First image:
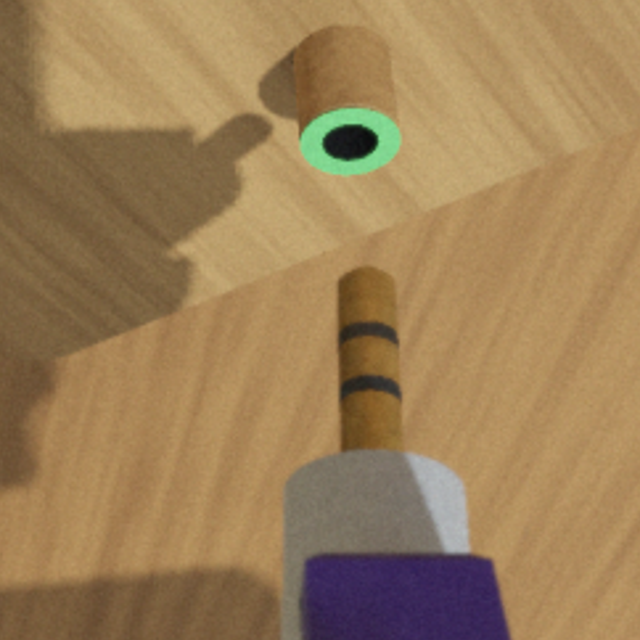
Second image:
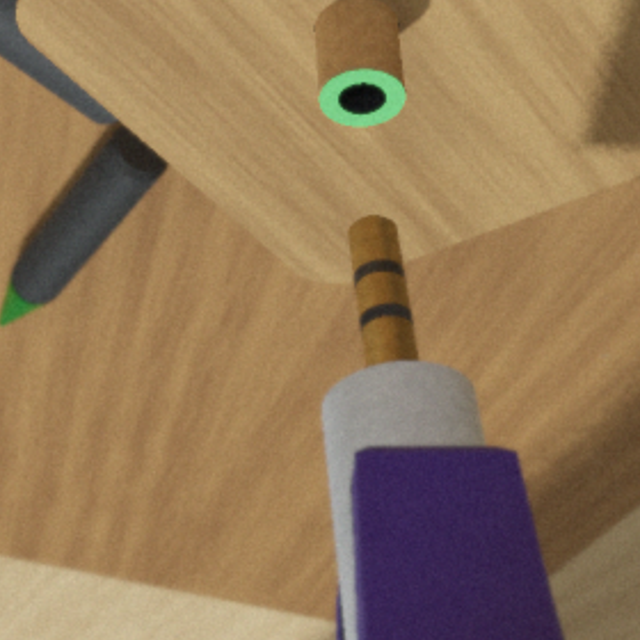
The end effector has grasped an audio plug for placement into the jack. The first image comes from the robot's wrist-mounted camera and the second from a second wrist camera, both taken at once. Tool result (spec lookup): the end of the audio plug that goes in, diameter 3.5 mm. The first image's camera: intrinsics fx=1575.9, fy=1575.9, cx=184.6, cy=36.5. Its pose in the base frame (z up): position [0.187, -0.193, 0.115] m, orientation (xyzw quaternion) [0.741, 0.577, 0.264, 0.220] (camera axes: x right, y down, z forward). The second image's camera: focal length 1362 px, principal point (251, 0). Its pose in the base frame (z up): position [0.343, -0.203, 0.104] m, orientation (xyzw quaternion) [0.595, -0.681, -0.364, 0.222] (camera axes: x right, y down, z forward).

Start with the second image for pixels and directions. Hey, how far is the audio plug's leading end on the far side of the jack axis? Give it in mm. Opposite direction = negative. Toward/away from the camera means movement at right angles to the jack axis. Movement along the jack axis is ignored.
1
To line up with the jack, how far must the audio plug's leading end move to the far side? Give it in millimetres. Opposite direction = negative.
-1
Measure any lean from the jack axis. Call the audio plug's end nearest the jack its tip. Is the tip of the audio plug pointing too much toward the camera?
No
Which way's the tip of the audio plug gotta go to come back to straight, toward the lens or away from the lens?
Toward
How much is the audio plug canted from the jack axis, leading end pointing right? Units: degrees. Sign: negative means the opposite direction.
-3
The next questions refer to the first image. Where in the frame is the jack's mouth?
(350, 142)
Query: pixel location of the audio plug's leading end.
(365, 277)
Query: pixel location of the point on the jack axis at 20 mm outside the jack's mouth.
(378, 409)
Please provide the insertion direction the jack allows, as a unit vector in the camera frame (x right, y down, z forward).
[0.00, -0.70, 0.71]
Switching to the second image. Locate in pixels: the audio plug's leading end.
(371, 225)
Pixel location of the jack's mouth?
(362, 98)
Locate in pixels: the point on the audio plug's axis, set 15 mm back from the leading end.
(400, 418)
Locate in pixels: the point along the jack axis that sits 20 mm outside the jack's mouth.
(381, 329)
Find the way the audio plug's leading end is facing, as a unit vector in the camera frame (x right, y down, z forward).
[-0.06, -0.68, 0.73]
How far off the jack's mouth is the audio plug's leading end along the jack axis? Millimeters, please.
11 mm
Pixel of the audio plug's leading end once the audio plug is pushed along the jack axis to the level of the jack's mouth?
(361, 103)
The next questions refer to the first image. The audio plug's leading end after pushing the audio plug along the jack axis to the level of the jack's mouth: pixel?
(351, 136)
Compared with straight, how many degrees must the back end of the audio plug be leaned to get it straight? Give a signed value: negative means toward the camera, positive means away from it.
-2°
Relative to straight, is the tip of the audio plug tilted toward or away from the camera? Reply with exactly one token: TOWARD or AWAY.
TOWARD
